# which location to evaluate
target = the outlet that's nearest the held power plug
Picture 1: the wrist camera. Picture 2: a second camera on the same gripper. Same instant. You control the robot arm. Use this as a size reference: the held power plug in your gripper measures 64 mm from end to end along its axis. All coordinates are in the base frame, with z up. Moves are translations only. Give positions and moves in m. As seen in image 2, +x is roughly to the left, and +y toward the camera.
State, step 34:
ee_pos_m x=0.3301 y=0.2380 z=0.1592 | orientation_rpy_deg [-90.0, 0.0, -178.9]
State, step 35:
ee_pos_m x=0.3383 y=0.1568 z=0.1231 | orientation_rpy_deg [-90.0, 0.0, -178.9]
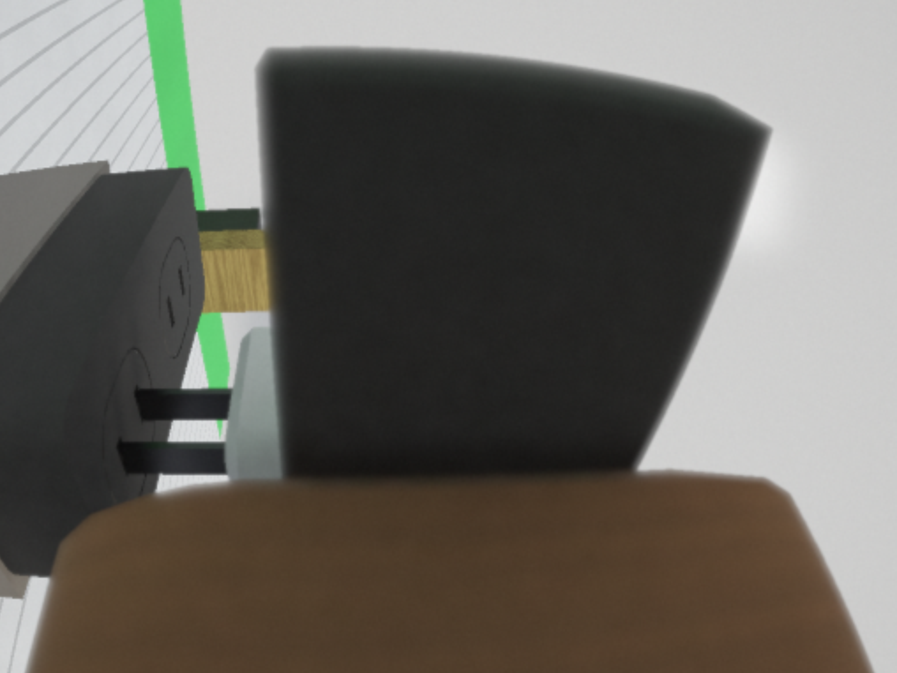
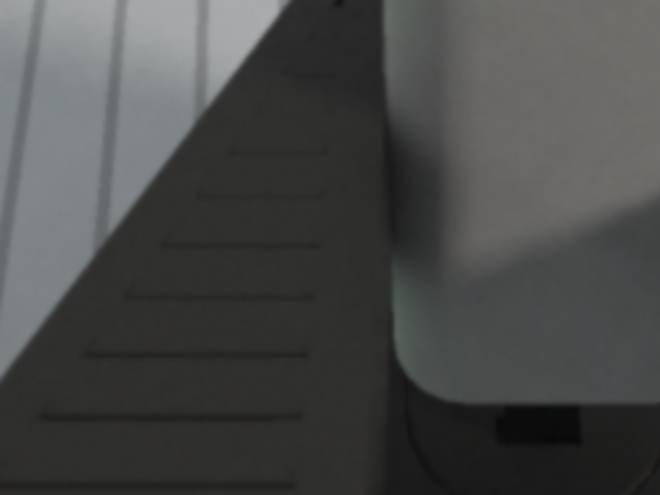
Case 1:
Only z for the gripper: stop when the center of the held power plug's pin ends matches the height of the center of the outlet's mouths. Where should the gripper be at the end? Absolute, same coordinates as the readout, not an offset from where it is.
x=0.3383 y=0.1568 z=0.1229
